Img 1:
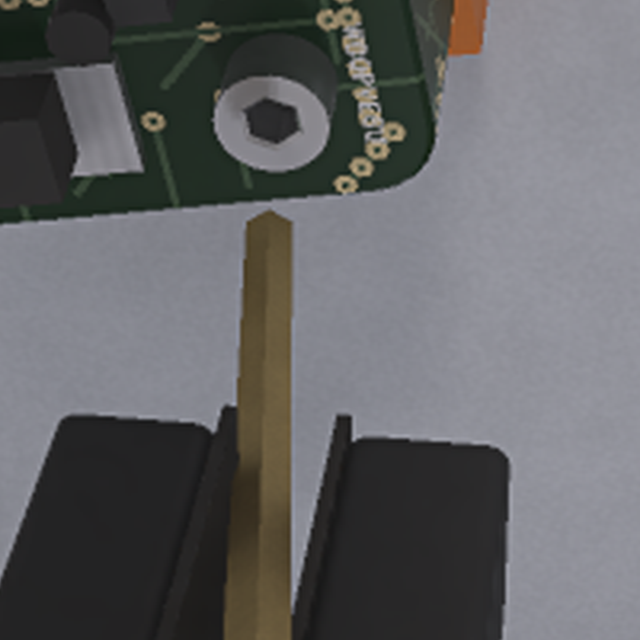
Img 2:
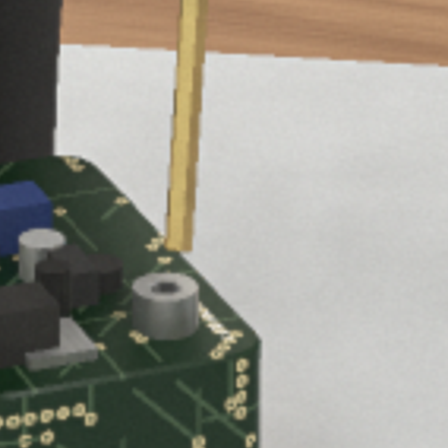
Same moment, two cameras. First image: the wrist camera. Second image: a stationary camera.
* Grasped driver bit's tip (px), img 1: (269,233)
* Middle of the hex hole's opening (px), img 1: (271,124)
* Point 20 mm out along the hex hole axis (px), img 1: (227,305)
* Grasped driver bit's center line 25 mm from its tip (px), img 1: (264,381)
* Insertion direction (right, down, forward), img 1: [0.05, -0.53, 0.84]
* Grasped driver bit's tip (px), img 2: (178,250)
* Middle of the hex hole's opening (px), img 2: (165,286)
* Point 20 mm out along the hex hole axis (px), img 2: (165,138)
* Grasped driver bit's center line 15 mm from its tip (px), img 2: (185,129)
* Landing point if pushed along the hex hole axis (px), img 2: (178,300)
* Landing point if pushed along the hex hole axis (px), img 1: (282,174)
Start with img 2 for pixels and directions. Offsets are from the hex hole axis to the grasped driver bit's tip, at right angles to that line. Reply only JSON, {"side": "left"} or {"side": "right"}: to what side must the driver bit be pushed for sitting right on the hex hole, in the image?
{"side": "left"}
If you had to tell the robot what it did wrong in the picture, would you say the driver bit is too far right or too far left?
I'd say it's too far right.
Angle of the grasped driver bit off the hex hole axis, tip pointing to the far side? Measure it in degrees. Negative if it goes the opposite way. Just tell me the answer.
-18
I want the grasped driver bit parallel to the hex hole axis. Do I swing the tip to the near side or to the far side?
Far side
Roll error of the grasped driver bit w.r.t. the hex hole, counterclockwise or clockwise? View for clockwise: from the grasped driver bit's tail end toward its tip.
Clockwise
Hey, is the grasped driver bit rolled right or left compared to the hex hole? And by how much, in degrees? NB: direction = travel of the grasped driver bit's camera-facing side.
10 deg left
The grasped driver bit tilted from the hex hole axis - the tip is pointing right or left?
Left
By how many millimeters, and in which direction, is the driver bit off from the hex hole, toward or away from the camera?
4.1 mm toward the camera
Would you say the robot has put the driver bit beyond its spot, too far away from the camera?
No
